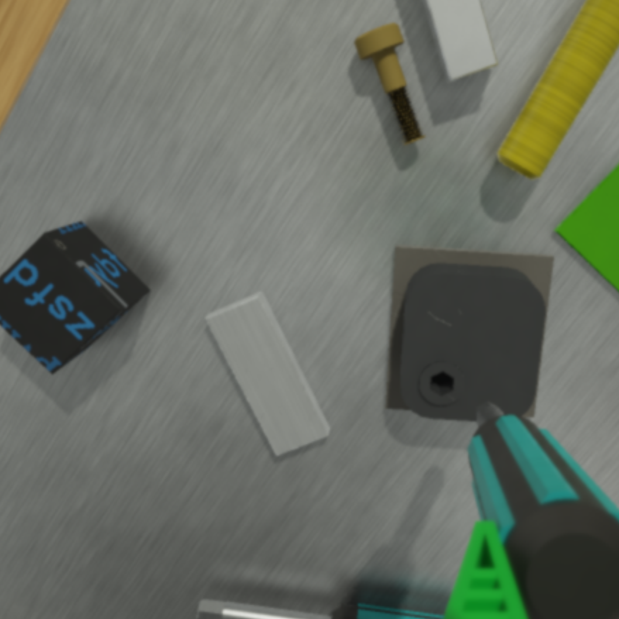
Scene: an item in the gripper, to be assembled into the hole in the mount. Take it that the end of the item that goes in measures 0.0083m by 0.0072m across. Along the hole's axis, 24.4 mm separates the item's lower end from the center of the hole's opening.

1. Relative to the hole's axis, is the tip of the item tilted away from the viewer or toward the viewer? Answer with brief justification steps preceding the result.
Tip at (487, 414)
50 mm back along its center line: (506, 449)
If it were straight, that would be at (512, 497)
The difference has a component of 44.8 px toward the viewer
At about 3.76 px/mm, that's 44.8 / 3.76 = 11.9 mm
Its rear end leans asin(11.9 / 50) = 14° that way, so its tip points away from the viewer
Answer: away
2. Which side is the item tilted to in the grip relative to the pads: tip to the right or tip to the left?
right
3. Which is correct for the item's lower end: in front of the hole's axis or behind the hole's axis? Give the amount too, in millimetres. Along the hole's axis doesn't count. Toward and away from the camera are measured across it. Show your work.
Tip at (487, 414), hole at (441, 383)
Gap along the axis ≈ 24.4 mm
Pushed straight in, it lands at (478, 385)
Its miss has a component of 10.2 px away from the viewer
Scale that way ≈ 2.74 px/mm
Offset = 10.2 / 2.74 = 3.7 mm
Answer: behind, 3.7 mm
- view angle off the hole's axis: 21°
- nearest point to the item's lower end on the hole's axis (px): (446, 412)
